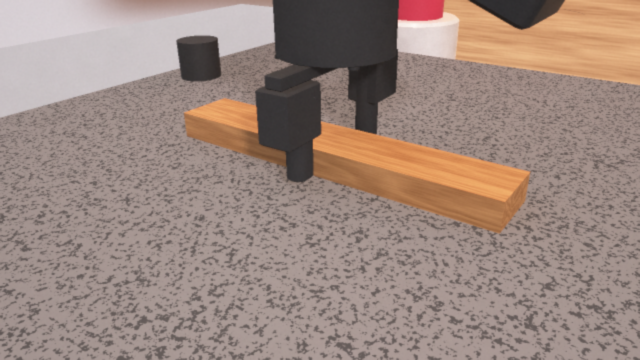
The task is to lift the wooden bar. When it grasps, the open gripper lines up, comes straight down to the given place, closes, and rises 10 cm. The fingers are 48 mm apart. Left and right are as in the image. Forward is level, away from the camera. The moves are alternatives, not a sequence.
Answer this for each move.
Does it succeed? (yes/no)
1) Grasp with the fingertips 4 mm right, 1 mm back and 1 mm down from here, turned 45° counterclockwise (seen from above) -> no
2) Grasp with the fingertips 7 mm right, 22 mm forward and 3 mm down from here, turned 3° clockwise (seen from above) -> no
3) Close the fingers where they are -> yes
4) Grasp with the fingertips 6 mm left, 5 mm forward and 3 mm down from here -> yes
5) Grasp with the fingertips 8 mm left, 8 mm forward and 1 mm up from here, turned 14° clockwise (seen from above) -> yes
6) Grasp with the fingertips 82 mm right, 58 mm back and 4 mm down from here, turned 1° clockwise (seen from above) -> no
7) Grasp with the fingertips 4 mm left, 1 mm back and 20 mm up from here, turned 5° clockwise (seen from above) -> no
